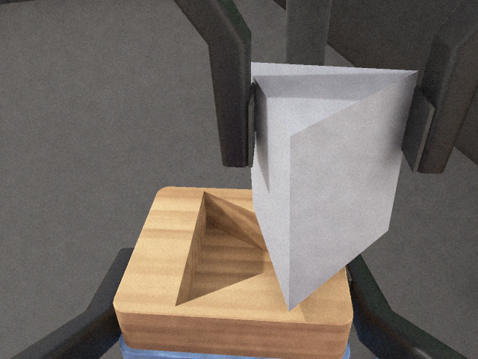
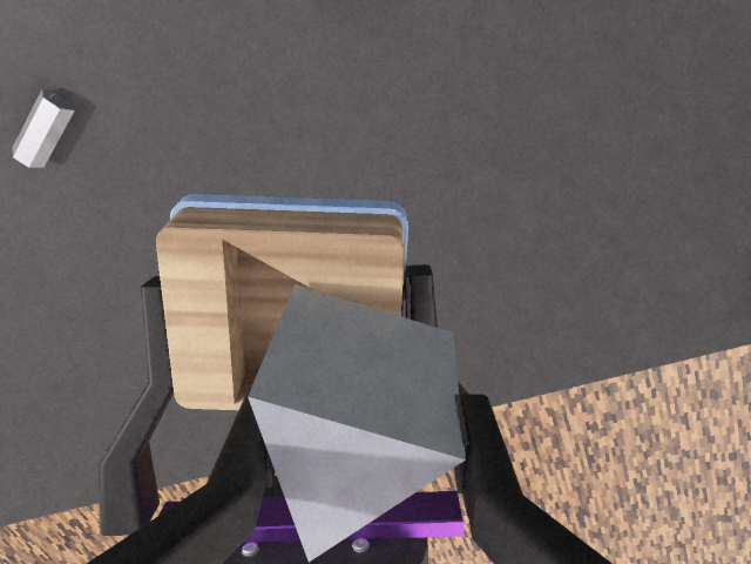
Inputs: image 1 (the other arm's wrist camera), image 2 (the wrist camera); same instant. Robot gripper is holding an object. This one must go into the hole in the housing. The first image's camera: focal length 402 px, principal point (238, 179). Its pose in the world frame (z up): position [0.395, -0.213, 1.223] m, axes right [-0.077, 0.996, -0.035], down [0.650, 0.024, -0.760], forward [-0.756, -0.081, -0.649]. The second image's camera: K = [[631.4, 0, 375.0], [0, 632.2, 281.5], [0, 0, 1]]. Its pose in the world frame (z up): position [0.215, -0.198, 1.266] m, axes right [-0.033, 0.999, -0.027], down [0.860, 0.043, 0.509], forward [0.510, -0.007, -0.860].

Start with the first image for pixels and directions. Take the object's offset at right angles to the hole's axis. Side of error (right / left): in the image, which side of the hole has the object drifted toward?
Right

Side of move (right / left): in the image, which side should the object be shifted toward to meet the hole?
Left

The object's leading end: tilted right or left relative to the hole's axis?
Right

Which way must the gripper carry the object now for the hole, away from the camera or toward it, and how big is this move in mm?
Away from the camera, 2.7 mm.

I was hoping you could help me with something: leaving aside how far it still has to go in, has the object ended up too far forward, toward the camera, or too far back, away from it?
forward

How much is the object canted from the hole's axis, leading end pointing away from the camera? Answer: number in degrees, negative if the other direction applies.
0

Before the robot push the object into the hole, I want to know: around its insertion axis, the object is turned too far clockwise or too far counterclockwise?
Too far counterclockwise

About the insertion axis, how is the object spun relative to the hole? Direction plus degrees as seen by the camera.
CCW 15°

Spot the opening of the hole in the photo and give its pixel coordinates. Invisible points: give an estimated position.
(238, 241)

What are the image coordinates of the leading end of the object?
(309, 244)

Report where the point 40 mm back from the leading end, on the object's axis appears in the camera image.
(314, 121)

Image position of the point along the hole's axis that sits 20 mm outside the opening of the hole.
(237, 189)

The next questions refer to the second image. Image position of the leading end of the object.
(361, 347)

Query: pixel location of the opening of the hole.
(282, 328)

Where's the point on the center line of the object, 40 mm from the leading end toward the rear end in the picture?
(345, 445)

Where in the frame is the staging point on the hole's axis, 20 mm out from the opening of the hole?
(270, 369)

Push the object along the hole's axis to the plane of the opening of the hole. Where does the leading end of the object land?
(361, 341)

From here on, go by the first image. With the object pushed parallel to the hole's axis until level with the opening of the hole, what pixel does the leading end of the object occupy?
(308, 252)
